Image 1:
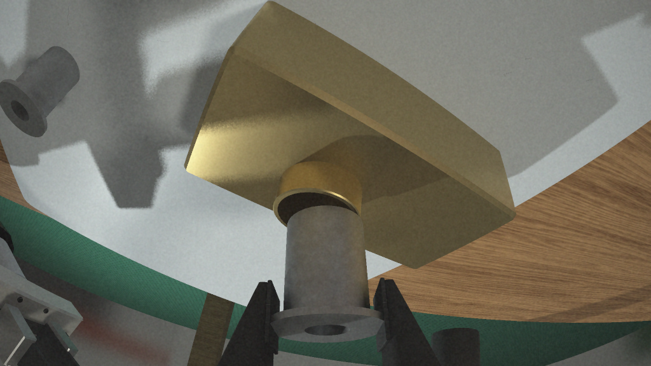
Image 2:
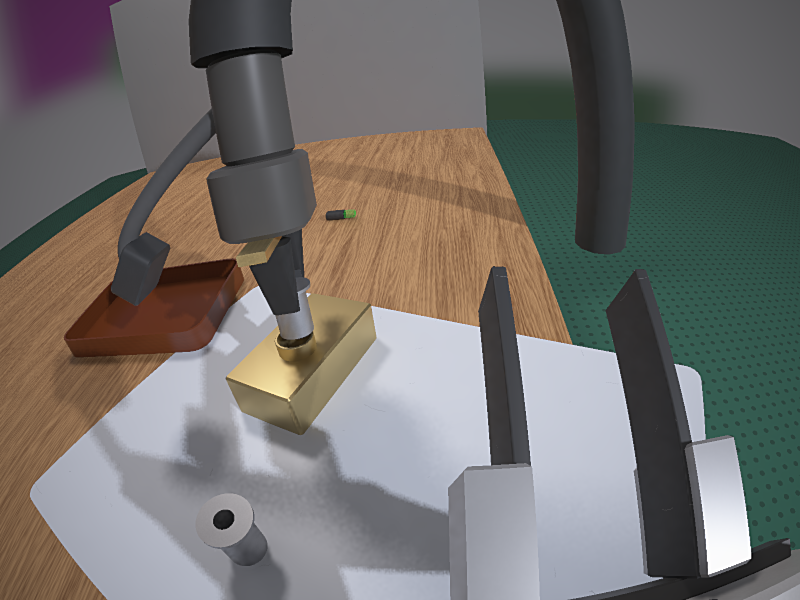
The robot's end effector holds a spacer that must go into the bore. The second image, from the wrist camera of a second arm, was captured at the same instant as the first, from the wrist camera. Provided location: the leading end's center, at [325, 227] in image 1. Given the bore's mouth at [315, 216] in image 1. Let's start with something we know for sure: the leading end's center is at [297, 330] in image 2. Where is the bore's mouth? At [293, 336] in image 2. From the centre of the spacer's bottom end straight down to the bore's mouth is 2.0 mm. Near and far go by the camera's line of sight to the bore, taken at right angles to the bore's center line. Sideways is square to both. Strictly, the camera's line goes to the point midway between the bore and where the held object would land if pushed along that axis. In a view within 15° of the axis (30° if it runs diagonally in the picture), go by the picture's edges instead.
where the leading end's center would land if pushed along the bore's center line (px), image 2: [298, 333]
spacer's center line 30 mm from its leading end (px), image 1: [326, 317]
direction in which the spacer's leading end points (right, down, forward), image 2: [0.12, 0.90, 0.41]
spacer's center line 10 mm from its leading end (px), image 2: [294, 318]
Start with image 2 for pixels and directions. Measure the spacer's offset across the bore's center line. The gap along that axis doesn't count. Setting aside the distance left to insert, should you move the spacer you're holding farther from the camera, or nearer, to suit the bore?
Nearer
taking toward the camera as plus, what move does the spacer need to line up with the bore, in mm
+2.4 mm
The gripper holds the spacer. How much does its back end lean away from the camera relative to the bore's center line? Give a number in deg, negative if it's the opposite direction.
8
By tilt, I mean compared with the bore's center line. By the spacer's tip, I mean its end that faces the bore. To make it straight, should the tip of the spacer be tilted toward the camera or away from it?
The tip should be tilted 8° away from the camera.
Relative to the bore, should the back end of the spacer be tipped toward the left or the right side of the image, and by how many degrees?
Toward the left side, 2 degrees
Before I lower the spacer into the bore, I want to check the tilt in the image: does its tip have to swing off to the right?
Yes
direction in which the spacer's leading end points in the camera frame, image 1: [-0.02, -0.77, 0.64]
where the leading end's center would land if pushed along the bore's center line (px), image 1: [325, 222]
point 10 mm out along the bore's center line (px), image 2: [290, 324]
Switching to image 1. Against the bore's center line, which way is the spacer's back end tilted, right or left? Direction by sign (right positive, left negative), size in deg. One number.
9
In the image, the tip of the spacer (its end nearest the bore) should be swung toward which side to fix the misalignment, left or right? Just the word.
right
